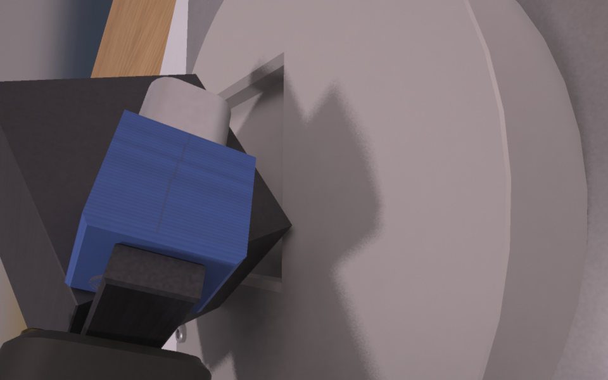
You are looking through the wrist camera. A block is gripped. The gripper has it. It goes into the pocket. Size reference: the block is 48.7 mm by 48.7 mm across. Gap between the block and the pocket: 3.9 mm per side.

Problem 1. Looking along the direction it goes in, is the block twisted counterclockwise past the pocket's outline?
Yes.

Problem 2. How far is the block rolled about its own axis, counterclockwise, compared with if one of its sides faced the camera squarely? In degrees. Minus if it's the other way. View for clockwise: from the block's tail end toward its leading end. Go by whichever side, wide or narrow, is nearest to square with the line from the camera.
26.7

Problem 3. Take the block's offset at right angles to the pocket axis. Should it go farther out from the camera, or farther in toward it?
Farther out from the camera, 5 mm.

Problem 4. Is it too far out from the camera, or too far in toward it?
Too far in toward the camera, 5 mm.

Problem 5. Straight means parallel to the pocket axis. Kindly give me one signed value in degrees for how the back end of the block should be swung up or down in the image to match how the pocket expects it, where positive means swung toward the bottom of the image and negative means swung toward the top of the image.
-15.7°

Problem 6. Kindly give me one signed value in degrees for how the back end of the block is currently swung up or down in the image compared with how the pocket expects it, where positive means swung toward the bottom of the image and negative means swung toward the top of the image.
+15.7°

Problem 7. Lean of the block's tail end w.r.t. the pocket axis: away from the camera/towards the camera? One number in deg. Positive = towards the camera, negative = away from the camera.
10.0

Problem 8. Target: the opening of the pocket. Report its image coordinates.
(230, 180)

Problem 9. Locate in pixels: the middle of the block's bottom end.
(209, 198)

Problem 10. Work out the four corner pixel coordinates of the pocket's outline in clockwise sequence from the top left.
(198, 111), (279, 61), (277, 283), (193, 268)

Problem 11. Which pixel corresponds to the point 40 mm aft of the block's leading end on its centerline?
(56, 240)

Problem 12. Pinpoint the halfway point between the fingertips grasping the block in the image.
(159, 175)

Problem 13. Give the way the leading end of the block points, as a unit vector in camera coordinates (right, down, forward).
[0.70, -0.21, 0.68]

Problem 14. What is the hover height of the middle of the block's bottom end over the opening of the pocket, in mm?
8 mm

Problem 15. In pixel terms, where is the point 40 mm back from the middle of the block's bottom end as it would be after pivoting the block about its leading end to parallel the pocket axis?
(46, 190)

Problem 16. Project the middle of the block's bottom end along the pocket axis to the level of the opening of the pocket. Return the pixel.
(236, 200)

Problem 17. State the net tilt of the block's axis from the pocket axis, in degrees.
18.5 deg
